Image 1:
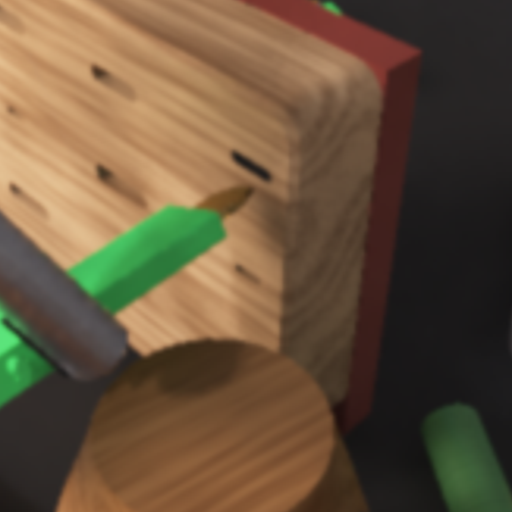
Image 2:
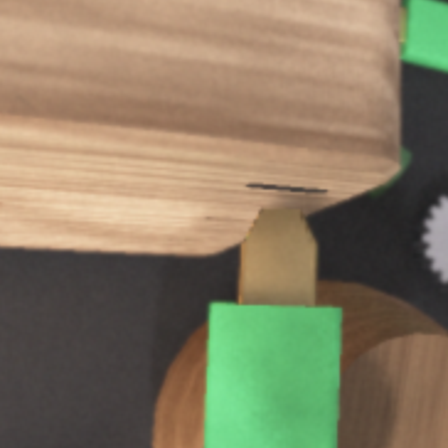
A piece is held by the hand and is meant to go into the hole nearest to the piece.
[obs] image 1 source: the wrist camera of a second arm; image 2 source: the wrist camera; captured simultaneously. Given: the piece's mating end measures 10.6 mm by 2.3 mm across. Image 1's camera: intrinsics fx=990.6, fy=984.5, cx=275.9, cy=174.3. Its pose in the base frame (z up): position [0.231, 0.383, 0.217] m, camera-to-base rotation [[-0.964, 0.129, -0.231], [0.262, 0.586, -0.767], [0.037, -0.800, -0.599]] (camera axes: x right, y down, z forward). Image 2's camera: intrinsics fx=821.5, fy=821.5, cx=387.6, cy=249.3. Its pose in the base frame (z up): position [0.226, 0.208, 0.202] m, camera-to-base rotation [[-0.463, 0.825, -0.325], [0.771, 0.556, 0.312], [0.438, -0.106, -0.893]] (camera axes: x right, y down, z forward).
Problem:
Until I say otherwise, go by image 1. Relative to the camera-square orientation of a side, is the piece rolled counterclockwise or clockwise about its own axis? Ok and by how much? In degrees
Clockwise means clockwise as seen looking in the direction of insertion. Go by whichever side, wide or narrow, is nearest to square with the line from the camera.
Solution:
Clockwise, 24°
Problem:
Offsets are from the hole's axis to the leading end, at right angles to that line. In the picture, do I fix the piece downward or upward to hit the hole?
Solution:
Fix it upward in the picture.
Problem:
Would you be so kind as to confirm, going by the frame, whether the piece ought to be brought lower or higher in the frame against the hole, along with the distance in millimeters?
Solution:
Higher, 3 mm
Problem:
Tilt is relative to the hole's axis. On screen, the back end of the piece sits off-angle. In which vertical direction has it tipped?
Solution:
Down
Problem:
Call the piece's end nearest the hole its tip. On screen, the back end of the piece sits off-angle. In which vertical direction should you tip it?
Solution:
Up
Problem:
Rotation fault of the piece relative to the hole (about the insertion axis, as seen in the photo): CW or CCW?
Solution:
CCW
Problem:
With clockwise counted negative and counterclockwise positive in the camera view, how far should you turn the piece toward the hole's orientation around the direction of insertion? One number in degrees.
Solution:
-26°
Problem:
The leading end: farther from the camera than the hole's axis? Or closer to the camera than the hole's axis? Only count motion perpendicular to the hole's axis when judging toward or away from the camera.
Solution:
Farther
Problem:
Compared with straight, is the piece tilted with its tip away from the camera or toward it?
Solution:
It's tilted with its tip toward the camera.
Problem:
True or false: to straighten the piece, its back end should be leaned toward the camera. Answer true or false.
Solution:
true
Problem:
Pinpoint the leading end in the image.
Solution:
(245, 188)
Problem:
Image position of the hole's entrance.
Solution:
(251, 166)
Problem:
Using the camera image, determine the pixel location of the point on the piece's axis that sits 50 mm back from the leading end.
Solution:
(43, 323)
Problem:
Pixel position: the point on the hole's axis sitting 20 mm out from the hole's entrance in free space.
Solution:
(176, 209)
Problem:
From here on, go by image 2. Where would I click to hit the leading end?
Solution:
(281, 208)
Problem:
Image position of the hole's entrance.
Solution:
(287, 188)
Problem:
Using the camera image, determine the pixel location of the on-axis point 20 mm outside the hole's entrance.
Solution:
(285, 337)
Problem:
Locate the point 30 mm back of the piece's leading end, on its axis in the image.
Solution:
(272, 425)
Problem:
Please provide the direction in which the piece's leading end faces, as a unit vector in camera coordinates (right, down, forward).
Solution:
[0.03, -1.00, 0.05]
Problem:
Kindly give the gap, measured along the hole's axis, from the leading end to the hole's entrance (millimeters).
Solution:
2 mm
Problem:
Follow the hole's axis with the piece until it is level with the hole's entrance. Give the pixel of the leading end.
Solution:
(281, 194)
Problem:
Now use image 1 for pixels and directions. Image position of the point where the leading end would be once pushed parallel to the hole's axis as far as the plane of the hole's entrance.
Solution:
(252, 184)
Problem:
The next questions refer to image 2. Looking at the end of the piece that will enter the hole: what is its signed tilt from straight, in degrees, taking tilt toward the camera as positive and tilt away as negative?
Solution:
4°
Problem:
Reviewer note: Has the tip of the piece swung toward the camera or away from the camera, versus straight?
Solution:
The tip has swung 4° toward the camera.
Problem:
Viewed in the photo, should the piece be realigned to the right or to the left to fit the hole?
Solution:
Right
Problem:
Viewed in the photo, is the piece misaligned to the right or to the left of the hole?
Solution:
Left
